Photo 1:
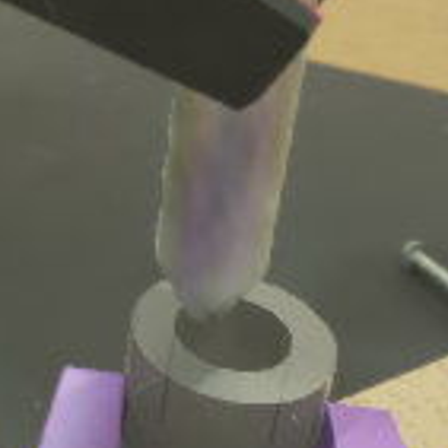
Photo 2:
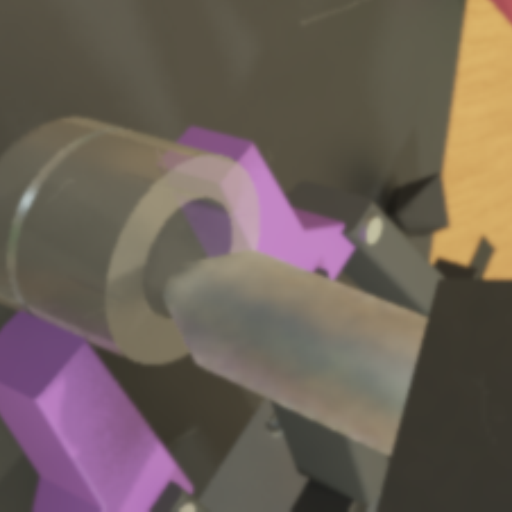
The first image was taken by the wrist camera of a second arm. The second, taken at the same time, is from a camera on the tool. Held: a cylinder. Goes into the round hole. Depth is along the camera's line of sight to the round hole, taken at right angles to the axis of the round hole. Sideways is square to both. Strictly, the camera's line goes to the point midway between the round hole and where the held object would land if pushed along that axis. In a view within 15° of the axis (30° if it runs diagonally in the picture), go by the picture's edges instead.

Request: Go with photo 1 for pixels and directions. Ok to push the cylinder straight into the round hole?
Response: Not yet. Tilt the cylinder's rear end 3.9 degrees away from the camera, pivoting on its leading end. Shift the cylinder 4.1 mm right. Then slide it straight in.
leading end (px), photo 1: (203, 308)
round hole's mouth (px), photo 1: (233, 331)
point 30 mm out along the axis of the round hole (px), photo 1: (273, 110)
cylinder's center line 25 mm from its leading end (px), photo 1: (229, 131)
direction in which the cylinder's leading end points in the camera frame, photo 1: [-0.06, 0.89, 0.45]
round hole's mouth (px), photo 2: (190, 257)
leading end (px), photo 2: (180, 285)
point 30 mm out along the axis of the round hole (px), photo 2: (394, 328)
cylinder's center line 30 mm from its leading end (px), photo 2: (393, 378)
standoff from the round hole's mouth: 2.3 mm
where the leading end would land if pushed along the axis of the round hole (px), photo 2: (166, 280)
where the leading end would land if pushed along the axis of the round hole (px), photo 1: (200, 323)
